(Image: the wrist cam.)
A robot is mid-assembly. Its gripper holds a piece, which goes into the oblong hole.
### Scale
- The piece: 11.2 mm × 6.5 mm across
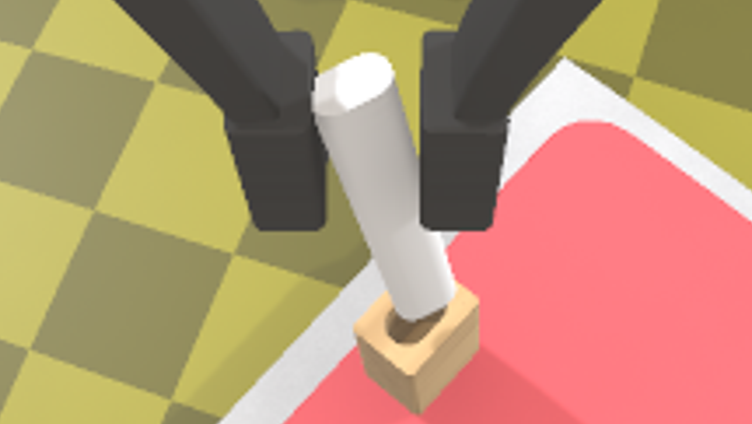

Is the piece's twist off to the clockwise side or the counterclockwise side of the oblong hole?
clockwise
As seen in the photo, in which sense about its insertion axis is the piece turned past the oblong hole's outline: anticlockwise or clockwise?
clockwise
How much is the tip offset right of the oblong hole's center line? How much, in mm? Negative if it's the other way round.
2.0
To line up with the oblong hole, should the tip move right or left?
left
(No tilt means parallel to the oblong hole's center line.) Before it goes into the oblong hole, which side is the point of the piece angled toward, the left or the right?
It's angled toward the right.
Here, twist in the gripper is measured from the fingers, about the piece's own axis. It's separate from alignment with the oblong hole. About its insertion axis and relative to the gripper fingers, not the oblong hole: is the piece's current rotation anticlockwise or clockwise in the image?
anticlockwise
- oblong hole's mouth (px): (415, 314)
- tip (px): (425, 296)
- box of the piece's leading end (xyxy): [394, 272, 455, 320]
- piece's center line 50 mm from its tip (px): (378, 165)
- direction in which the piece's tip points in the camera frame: [0.14, 0.32, 0.94]
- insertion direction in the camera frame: [0.06, 0.34, 0.94]
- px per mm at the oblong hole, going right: 5.6
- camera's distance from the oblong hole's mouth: 22.9 cm
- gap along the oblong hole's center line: 7.9 mm
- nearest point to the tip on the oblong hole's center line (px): (413, 297)
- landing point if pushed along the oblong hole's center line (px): (427, 312)
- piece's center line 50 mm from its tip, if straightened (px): (408, 159)
